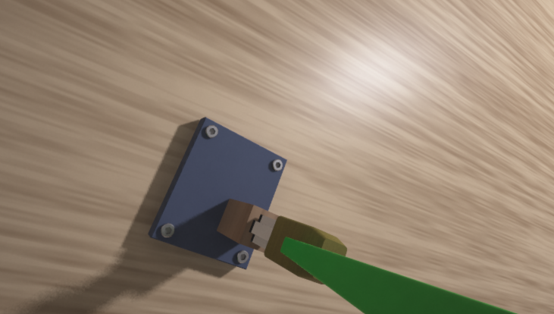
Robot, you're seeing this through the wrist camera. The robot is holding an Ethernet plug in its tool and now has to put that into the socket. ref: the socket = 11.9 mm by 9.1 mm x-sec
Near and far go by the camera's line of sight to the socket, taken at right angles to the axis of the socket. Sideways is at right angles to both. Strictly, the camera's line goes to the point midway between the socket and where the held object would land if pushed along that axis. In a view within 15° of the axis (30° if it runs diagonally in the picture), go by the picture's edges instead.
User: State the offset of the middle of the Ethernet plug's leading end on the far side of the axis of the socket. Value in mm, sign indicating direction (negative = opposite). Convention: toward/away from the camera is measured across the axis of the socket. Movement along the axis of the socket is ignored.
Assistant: -0.1
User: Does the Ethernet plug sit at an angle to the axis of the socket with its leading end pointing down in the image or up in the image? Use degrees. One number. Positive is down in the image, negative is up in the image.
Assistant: -1
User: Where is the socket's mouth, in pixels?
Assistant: x=262, y=230
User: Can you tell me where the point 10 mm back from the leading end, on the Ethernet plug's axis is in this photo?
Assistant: x=276, y=236
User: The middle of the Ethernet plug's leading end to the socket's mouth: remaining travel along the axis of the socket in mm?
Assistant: 1.5 mm
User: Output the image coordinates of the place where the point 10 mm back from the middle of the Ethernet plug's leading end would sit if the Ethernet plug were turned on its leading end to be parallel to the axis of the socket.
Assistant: x=275, y=235
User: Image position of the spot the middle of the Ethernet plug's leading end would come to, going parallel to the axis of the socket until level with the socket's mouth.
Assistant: x=261, y=230
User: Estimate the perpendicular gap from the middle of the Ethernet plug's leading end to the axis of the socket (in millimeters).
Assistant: 0.1
